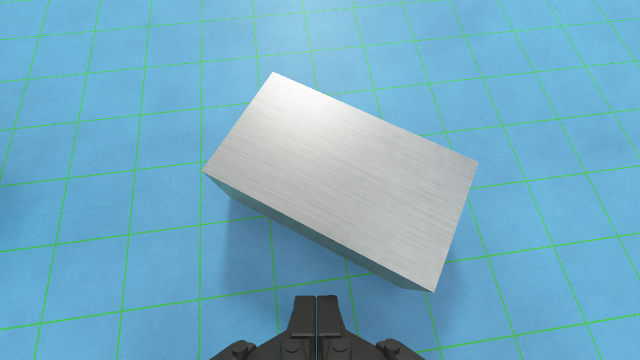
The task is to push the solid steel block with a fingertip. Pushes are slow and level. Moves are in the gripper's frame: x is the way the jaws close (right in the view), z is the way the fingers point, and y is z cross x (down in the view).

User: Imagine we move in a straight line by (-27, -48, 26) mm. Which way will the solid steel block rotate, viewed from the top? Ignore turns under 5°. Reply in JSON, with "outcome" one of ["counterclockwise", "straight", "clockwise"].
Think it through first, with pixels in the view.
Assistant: The push goes from (316, 309) to (258, 179).
In the view, it goes mostly up.
The center of mass is at (338, 182).
The push's line passes left of the center of mass.
Pushing up, left of the center of mass, turns it clockwise.
Answer: {"outcome": "clockwise"}
